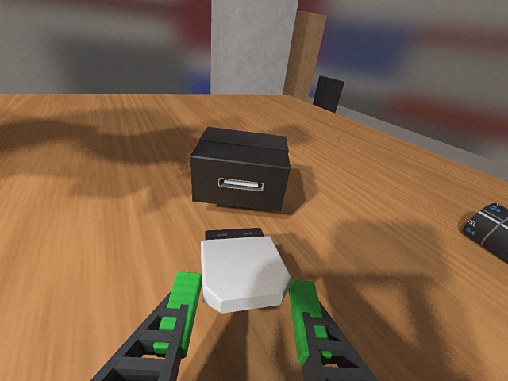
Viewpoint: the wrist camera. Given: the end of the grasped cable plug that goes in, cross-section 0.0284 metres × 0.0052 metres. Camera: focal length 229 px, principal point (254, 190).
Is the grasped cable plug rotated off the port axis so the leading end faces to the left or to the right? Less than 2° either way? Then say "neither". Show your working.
Leading end at (233, 233)
30 mm back along its center line: (245, 277)
If it were straight, that would be at (224, 286)
The difference has a component of 19.0 px to the right
At about 2.54 px/mm, that's 19.0 / 2.54 = 7.5 mm
Its tail end leans asin(7.5 / 30) = 14° that way, so its leading end points to the left
Answer: left
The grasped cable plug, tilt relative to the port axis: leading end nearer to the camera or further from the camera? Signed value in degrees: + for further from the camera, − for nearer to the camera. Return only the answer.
11
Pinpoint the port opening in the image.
(240, 184)
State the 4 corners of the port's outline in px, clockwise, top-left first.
(219, 178), (263, 183), (261, 191), (219, 185)
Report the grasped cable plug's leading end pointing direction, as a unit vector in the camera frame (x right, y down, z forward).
[-0.23, -0.41, 0.88]
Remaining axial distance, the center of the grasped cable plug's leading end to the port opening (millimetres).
44.7 mm
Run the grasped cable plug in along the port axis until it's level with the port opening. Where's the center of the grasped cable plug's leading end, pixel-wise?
(241, 186)
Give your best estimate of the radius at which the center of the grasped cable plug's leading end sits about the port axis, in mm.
1.0
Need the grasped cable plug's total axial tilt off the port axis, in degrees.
18
